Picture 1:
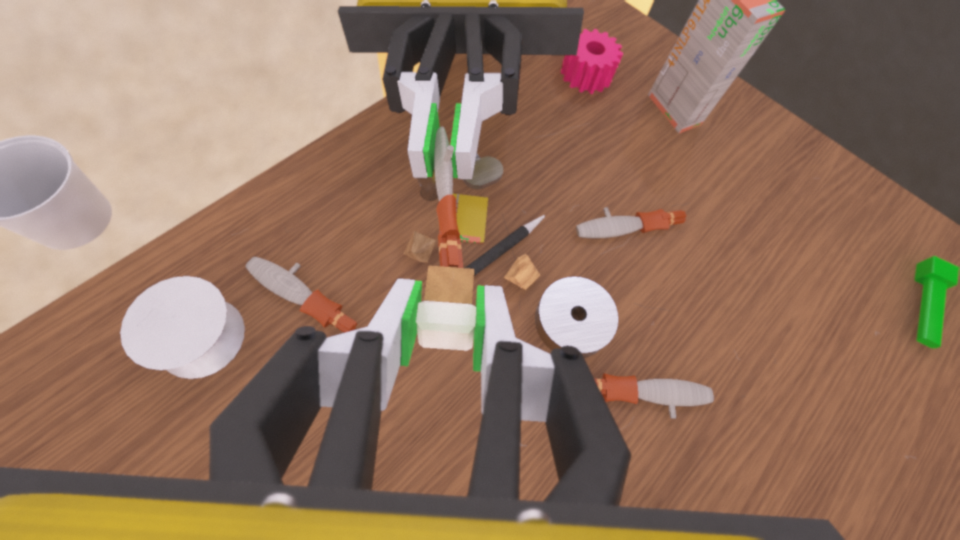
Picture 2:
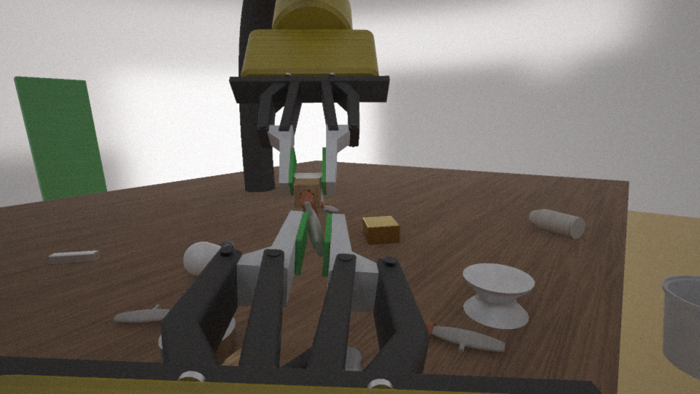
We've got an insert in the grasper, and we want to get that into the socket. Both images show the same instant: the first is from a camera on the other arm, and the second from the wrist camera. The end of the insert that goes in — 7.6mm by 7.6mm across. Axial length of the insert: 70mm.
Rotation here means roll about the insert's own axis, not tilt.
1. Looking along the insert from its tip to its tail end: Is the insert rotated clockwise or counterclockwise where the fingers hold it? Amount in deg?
Clockwise, 18 deg
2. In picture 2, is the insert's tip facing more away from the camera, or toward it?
Away
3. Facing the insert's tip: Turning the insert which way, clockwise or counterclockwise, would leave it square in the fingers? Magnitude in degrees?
Counterclockwise, 18 deg
